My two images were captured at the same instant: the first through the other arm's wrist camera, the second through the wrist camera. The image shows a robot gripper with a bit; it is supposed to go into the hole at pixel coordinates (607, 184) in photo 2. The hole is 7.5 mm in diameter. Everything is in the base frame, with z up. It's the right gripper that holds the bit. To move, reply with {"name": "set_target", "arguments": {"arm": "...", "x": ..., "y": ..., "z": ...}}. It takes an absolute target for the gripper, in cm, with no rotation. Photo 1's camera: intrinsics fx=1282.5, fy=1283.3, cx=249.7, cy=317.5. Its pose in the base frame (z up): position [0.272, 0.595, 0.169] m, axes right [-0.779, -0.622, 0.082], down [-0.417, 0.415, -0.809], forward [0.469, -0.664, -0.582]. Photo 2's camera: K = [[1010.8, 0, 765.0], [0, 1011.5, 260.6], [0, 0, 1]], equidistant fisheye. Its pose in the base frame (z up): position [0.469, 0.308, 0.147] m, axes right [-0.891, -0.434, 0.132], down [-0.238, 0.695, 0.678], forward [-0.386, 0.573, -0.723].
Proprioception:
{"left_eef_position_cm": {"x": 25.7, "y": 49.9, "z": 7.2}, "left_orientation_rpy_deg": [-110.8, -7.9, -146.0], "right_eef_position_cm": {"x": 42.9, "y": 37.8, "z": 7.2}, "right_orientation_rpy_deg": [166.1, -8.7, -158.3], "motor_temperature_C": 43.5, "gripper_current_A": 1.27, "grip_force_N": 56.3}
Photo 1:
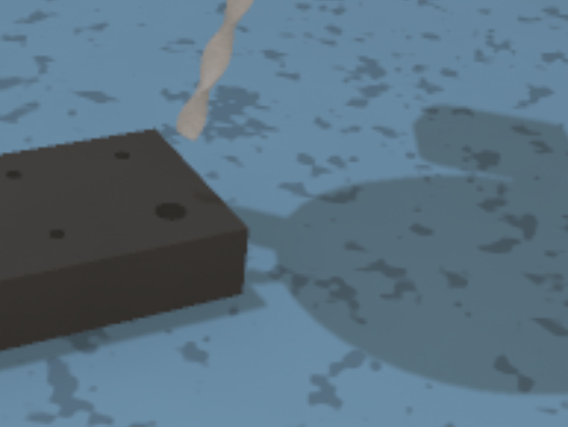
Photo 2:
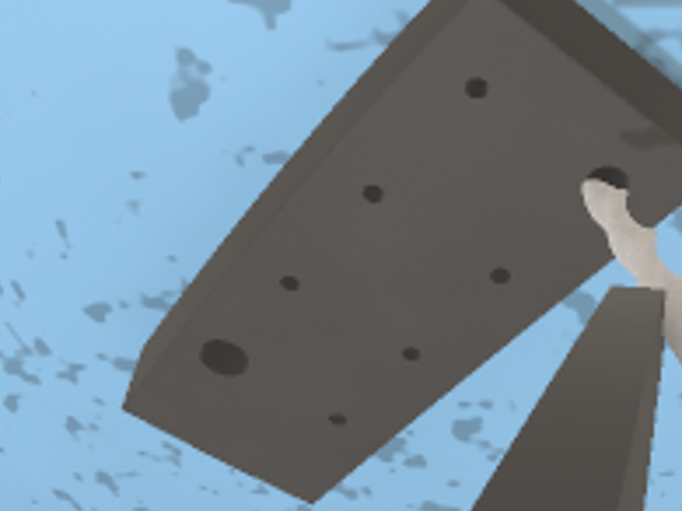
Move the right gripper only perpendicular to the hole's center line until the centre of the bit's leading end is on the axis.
{"name": "set_target", "arguments": {"arm": "right", "x": 42.5, "y": 38.7, "z": 7.2}}
